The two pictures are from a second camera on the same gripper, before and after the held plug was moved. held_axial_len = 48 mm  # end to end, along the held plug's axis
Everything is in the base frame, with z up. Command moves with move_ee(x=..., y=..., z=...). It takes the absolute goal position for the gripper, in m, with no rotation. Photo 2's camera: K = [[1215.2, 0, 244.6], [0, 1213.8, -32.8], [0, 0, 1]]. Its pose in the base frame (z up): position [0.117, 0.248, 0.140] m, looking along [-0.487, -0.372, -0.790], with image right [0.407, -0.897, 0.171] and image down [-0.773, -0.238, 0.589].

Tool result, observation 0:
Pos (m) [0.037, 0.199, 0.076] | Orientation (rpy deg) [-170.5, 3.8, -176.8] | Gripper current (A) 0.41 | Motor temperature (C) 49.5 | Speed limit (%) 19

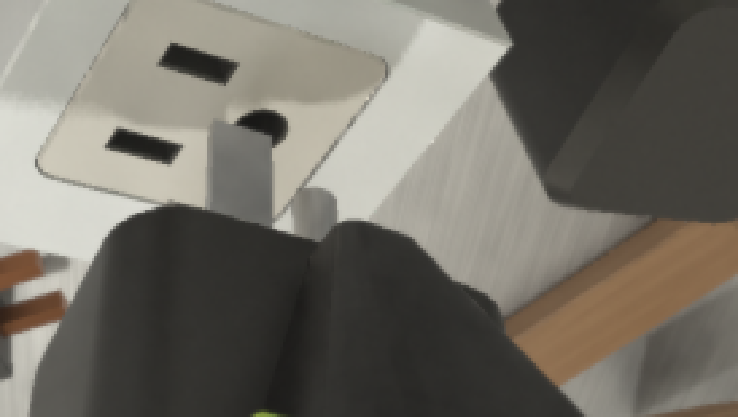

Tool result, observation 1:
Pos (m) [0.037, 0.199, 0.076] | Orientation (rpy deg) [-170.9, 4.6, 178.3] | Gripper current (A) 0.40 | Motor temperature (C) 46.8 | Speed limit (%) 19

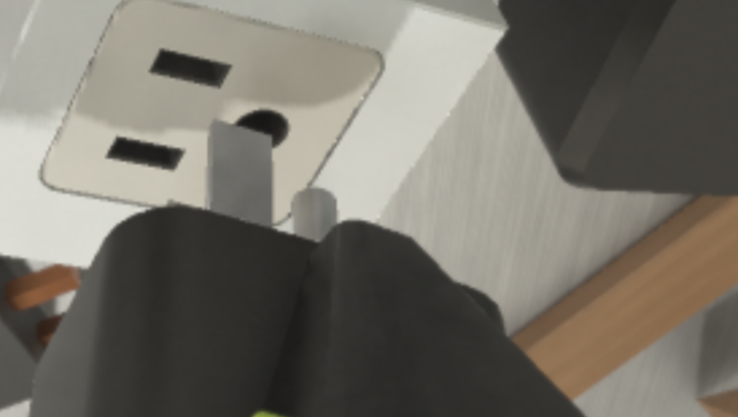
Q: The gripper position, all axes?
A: [0.037, 0.199, 0.076]
